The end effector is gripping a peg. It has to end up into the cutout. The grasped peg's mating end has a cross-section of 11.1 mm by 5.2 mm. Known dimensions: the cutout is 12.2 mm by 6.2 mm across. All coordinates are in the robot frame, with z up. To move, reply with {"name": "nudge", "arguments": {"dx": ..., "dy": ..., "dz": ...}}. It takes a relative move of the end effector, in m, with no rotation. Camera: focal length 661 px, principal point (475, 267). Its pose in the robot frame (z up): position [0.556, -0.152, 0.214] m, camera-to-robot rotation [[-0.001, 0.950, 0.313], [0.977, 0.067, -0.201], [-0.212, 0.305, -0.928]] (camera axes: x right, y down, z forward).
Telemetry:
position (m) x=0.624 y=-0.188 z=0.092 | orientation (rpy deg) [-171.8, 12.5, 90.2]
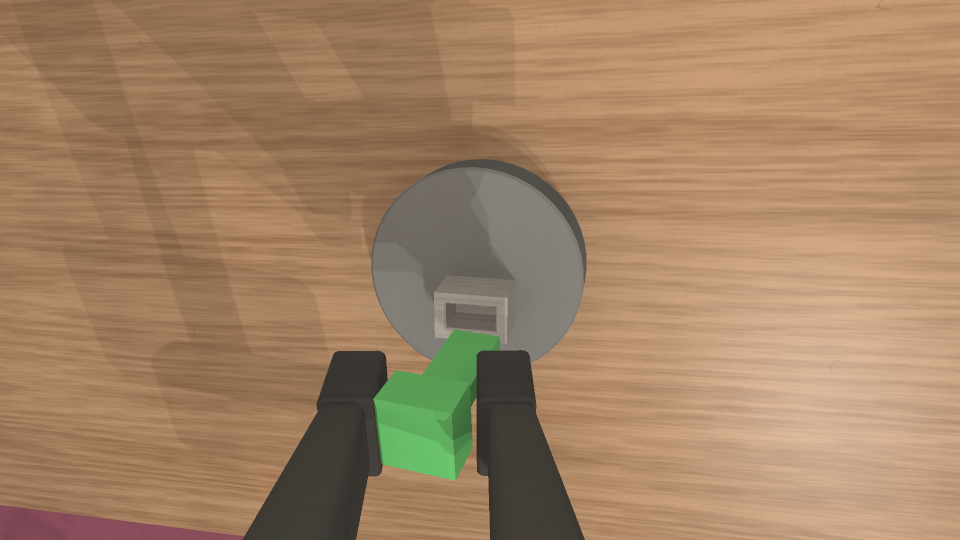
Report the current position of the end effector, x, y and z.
x=0.624 y=-0.188 z=0.092
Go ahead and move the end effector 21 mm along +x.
{"name": "nudge", "arguments": {"dx": 0.021, "dy": 0.000, "dz": 0.000}}
